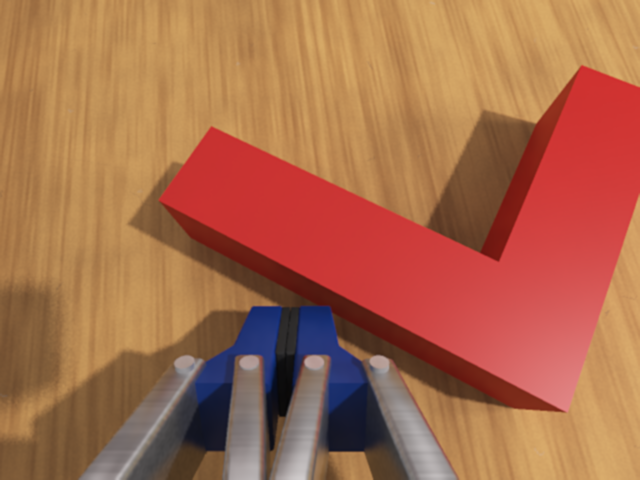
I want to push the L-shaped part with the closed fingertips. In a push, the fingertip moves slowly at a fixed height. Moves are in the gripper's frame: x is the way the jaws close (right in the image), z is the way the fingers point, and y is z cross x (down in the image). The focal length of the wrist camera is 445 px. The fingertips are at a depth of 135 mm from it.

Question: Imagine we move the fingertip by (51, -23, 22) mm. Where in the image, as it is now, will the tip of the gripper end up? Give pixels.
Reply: (451, 235)

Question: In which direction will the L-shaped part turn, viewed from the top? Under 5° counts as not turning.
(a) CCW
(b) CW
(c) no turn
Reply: c
